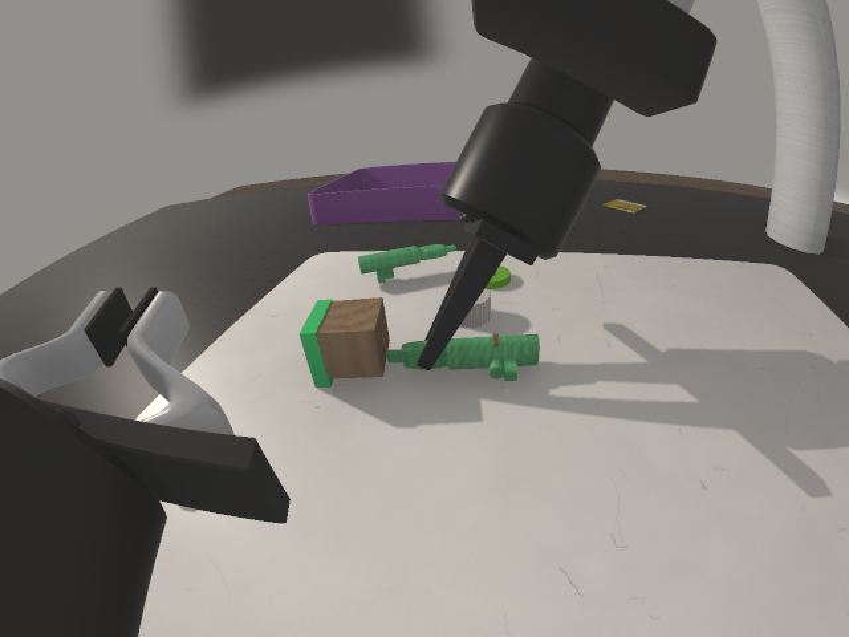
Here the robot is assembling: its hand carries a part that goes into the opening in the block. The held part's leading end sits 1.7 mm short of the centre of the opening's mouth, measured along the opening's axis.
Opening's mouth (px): (383, 339)
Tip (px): (387, 356)
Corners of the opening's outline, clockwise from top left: (382, 332), (384, 342), (383, 346), (381, 335)
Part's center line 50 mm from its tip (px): (494, 352)
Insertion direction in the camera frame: [-0.99, 0.07, 0.09]
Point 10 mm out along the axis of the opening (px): (404, 338)
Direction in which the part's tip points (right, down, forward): [-0.99, 0.05, 0.13]
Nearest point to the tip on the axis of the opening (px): (386, 339)
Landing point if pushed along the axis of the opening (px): (384, 356)
